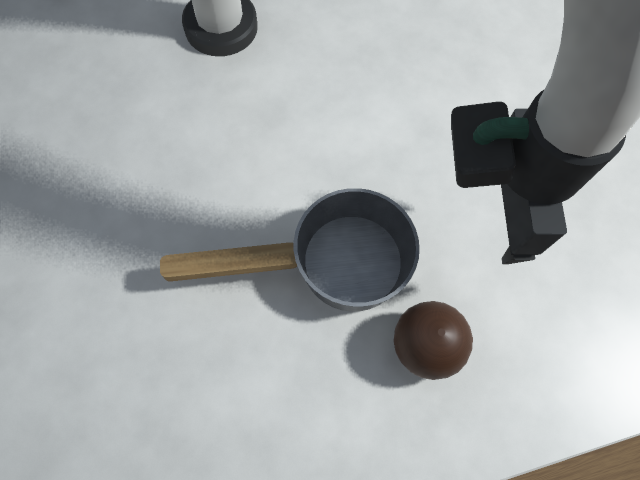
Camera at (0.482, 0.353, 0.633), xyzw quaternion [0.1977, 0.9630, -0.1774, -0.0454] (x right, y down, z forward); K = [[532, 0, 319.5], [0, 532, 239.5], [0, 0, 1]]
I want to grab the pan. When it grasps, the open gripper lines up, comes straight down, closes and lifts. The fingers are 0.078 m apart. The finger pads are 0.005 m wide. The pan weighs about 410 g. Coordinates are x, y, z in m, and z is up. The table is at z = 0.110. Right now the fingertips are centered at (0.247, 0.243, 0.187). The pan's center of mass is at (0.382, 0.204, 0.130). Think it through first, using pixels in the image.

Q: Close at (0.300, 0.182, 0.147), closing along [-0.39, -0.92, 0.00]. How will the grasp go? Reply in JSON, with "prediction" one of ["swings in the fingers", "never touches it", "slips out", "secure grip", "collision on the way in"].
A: Open fingertips: (407, 167) and (411, 237)
Their height above the table: 0.037 m
Way in: a finger hits the pan at (416, 236).
Answer: {"prediction": "collision on the way in"}
